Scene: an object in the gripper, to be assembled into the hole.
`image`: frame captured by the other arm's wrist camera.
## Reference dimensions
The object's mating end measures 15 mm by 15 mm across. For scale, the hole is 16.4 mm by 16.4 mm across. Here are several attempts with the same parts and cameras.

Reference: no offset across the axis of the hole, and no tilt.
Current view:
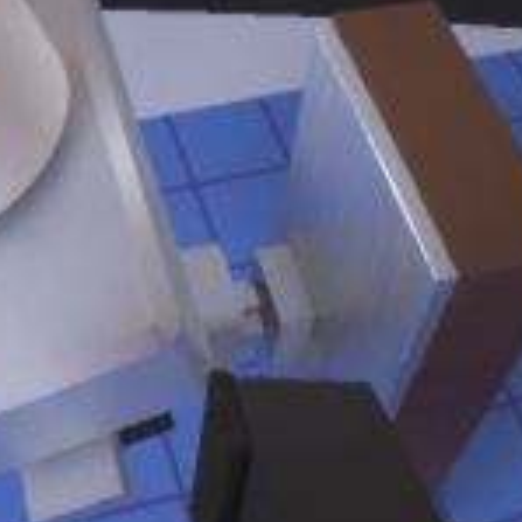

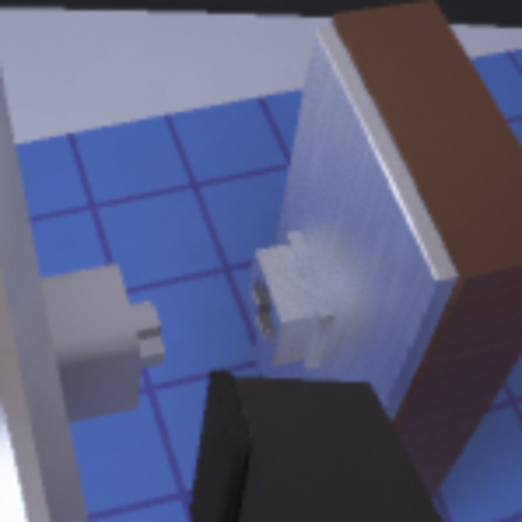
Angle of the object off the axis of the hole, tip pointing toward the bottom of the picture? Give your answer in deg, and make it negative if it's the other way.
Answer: 0

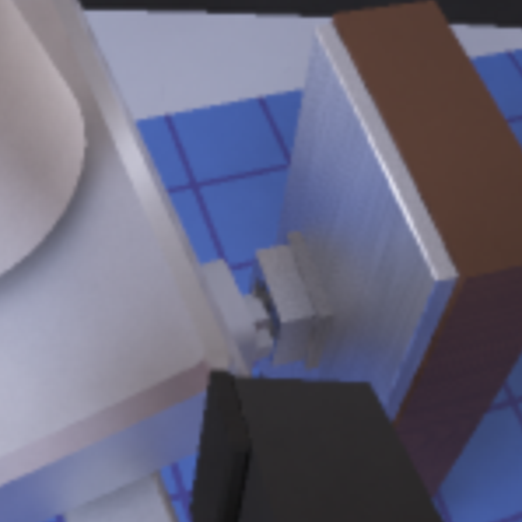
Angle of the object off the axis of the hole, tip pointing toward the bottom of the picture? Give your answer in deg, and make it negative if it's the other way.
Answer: -5

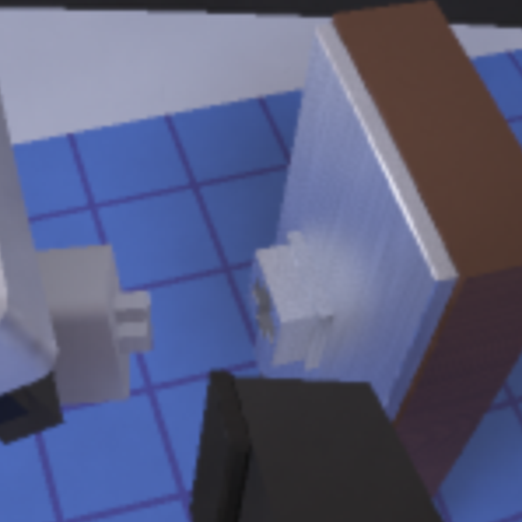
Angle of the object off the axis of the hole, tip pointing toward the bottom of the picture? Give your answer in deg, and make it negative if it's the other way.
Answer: 6

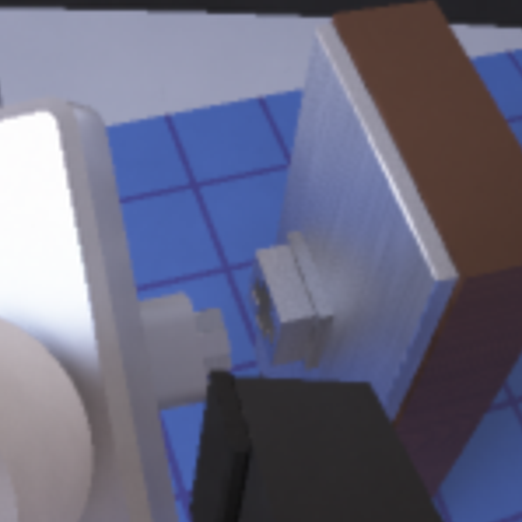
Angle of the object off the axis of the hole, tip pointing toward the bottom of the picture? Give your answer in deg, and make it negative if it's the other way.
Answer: 0

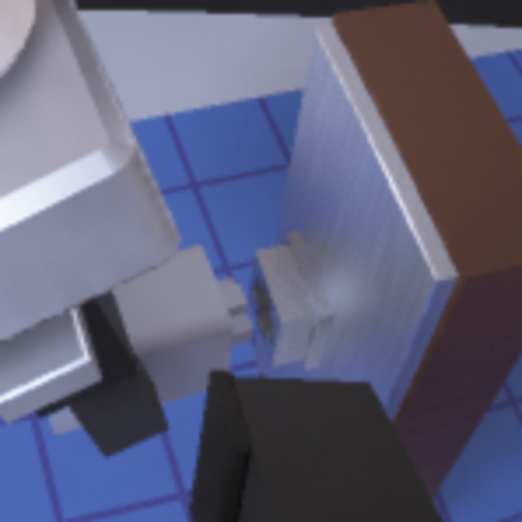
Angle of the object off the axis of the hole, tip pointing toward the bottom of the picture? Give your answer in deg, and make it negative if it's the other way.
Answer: -5

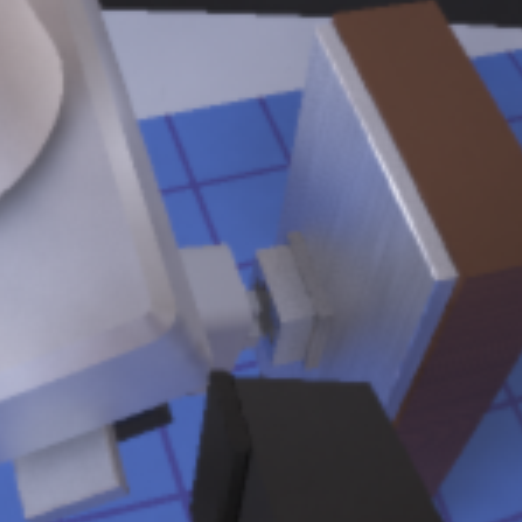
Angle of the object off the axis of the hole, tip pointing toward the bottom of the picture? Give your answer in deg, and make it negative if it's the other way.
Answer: 4

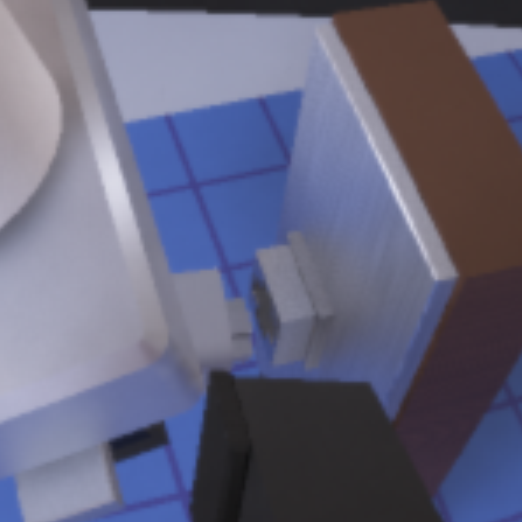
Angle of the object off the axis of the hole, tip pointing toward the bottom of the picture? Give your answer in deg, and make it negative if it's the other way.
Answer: 5
